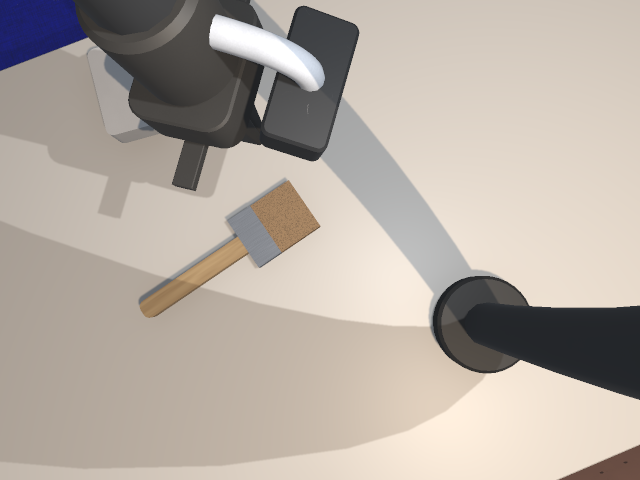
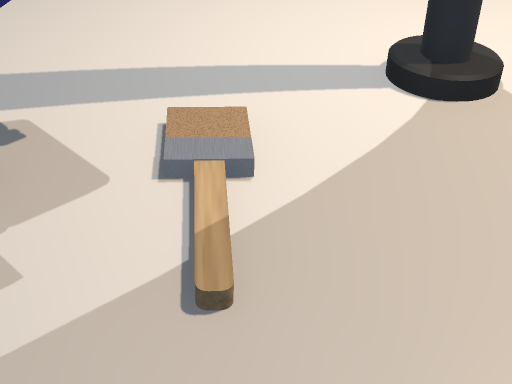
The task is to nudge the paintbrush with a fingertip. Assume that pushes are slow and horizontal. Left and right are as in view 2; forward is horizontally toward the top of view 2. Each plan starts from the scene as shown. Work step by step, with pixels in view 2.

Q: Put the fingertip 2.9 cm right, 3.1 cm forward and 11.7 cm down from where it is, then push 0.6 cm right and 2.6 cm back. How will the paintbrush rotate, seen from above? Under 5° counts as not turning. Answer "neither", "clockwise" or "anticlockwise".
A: Center of mass: (209, 168)
Path: (187, 103) to (193, 120)
The line of the push goes through the center of mass.
That leaves almost no lever to turn it.
Answer: neither

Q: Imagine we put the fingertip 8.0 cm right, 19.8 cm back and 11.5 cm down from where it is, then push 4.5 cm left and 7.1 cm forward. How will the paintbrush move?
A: Center of mass: (209, 168)
Path: (261, 342) to (172, 236)
Looking along the push, its line passes 4.9 cm left of the center of mass.
Pushing on the left turns it clockwise.
Answer: It slides, and turns clockwise by about 20° (seen from above).

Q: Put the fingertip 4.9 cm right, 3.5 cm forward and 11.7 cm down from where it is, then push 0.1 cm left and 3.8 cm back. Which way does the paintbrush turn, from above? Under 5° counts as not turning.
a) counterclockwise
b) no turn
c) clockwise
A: Center of mass: (209, 168)
Path: (216, 101) to (212, 126)
Looking along the push, its line passes 0.2 cm right of the center of mass.
That leaves almost no lever to turn it.
Answer: b

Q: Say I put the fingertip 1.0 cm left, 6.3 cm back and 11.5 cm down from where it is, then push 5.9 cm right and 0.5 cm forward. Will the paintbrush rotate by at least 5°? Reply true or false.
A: Center of mass: (209, 168)
Path: (107, 169) to (208, 167)
Looking along the push, its line passes 0.1 cm right of the center of mass.
That leaves almost no lever to turn it.
Answer: false

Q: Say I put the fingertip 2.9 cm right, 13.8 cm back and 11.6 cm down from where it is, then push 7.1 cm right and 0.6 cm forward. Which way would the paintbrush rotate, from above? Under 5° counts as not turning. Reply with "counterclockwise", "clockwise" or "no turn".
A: Center of mass: (209, 168)
Path: (158, 252) to (299, 248)
Looking along the push, its line passes 8.0 cm right of the center of mass.
Pushing on the right turns it counterclockwise.
Answer: counterclockwise
